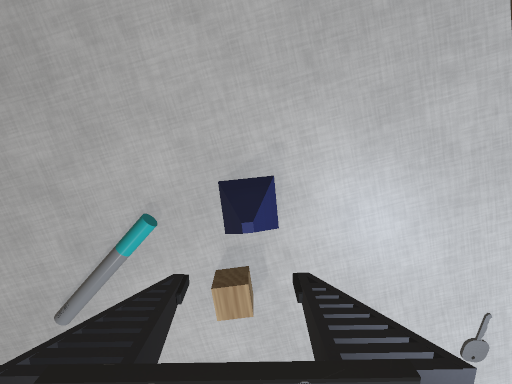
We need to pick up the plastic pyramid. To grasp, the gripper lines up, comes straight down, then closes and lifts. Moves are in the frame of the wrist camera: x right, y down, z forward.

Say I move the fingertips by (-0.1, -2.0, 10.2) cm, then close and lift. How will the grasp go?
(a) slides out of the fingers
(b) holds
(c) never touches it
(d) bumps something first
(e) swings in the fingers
b

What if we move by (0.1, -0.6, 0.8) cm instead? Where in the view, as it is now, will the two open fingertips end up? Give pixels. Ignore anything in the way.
(195, 260) and (292, 259)

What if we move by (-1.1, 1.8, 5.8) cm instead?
(193, 279) and (264, 278)
